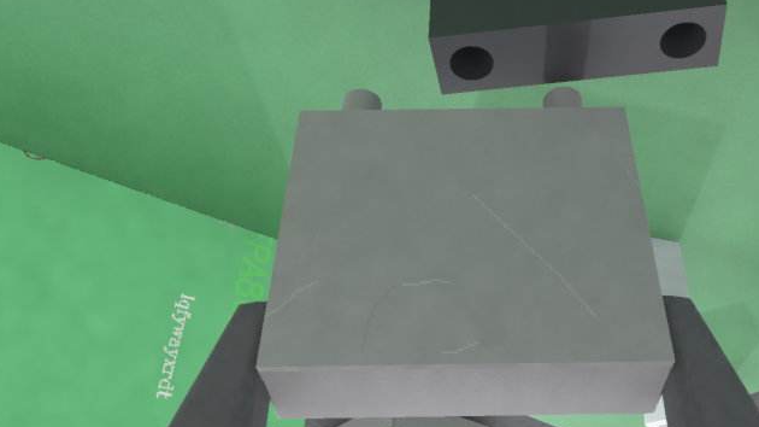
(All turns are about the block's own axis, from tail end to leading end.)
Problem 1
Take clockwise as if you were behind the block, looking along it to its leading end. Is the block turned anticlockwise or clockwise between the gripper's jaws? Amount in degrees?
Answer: 0°

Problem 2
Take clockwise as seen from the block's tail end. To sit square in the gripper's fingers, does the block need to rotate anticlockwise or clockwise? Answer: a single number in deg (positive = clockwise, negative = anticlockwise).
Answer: 0
